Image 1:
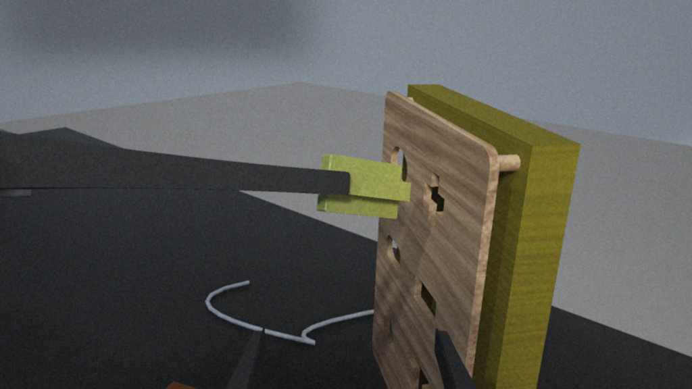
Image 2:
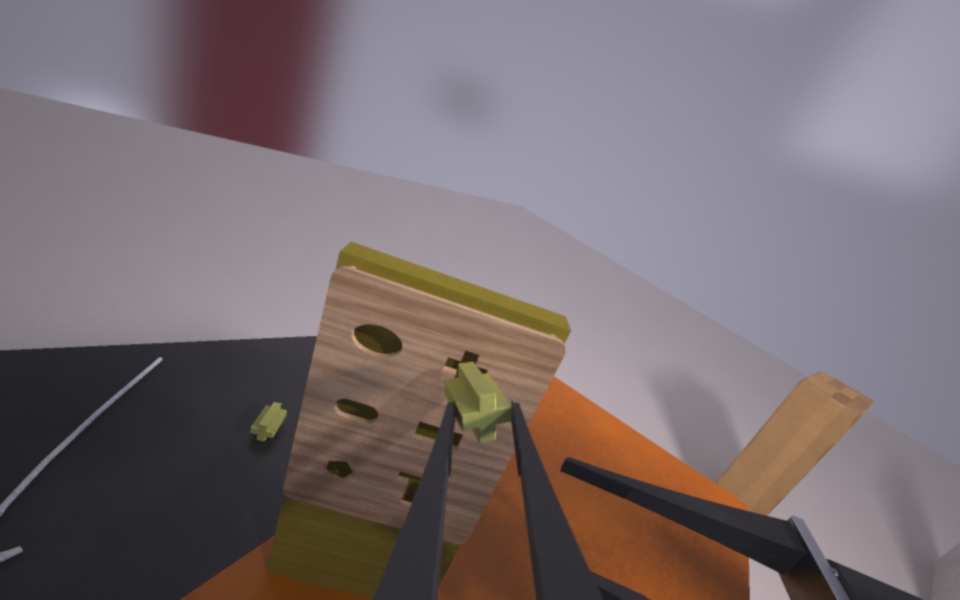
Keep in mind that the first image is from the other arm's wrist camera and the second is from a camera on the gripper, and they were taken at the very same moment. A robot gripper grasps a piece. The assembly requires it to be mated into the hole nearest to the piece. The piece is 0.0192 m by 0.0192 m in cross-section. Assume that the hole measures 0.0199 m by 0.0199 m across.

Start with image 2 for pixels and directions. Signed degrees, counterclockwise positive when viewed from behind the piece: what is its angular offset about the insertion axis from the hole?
+19.7

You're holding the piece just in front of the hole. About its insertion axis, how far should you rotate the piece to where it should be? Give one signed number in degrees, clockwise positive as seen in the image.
+19.7°

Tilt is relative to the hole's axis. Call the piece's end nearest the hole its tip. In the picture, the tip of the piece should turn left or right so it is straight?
right

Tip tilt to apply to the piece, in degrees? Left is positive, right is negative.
-17.8°

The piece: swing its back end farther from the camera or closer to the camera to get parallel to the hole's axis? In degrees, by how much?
11.1° farther

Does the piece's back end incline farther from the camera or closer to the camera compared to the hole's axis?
Closer

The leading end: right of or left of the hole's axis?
Right

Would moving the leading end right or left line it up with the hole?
Left

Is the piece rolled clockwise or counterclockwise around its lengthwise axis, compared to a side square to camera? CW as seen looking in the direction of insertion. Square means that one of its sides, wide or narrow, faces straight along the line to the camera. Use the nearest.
Clockwise

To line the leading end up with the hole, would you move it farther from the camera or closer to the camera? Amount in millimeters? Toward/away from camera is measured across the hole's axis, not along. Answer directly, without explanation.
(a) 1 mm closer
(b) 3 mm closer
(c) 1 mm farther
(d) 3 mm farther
d

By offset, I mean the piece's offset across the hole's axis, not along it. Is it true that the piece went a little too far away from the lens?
No

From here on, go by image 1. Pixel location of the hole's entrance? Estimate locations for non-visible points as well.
(433, 199)

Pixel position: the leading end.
(394, 192)

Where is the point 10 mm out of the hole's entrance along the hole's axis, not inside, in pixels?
(407, 200)

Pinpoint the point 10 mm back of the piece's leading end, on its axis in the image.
(372, 189)

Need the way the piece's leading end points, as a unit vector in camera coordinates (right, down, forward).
[0.85, 0.11, 0.51]

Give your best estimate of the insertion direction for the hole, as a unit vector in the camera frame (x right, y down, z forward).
[0.98, -0.05, 0.21]

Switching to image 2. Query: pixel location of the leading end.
(466, 383)

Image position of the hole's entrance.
(465, 369)

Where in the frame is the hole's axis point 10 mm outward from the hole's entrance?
(464, 382)

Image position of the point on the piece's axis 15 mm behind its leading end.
(476, 399)

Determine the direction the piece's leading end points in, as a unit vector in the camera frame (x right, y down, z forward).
[-0.29, -0.24, 0.92]

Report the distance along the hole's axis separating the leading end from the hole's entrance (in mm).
15

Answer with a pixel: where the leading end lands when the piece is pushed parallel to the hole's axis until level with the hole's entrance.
(468, 363)

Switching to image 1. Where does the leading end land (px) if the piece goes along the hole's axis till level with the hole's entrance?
(434, 190)
